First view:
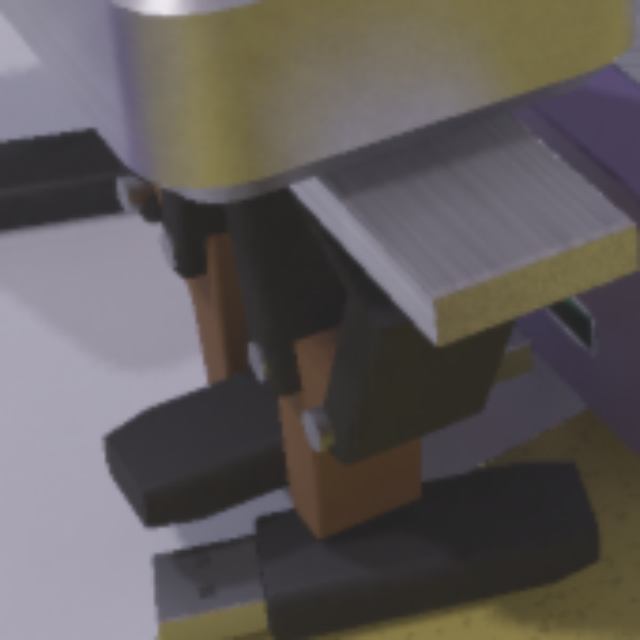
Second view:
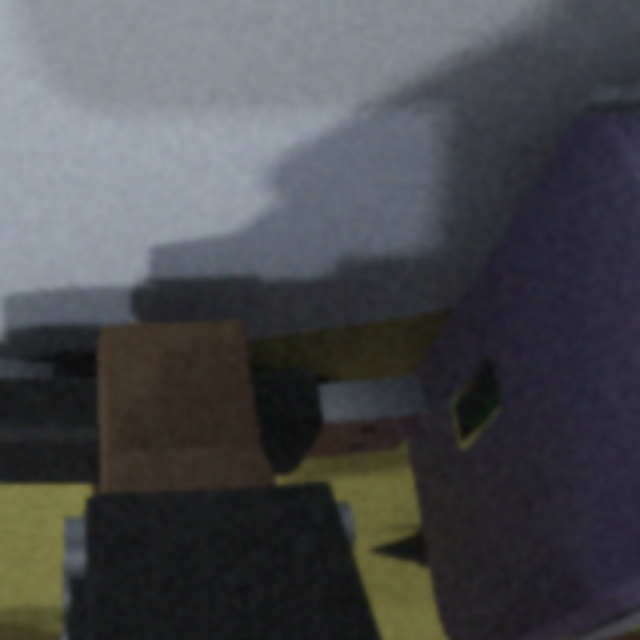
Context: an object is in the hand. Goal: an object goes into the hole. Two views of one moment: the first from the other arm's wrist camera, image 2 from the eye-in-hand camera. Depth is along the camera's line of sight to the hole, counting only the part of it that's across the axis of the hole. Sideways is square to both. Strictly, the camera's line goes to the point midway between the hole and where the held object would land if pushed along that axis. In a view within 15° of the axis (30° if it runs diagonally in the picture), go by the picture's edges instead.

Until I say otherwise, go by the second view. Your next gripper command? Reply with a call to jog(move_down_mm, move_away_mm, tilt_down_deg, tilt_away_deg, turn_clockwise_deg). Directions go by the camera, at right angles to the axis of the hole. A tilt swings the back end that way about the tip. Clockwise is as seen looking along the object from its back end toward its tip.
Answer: jog(0.0, 0.1, 0, 0, 0)
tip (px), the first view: [511, 332]
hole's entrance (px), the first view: [568, 312]
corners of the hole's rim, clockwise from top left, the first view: [543, 272], [592, 318], [593, 352], [545, 305]
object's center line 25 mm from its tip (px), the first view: [328, 403]
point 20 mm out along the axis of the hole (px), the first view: [427, 365]
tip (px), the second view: [409, 413]
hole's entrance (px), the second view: [476, 404]
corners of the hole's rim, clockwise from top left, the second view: [491, 360], [502, 402], [462, 444], [453, 405]
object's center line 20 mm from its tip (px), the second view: [230, 429]
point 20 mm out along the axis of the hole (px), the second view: [305, 424]
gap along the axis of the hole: 8 mm
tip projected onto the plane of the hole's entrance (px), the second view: [477, 404]
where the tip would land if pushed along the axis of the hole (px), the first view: [567, 311]
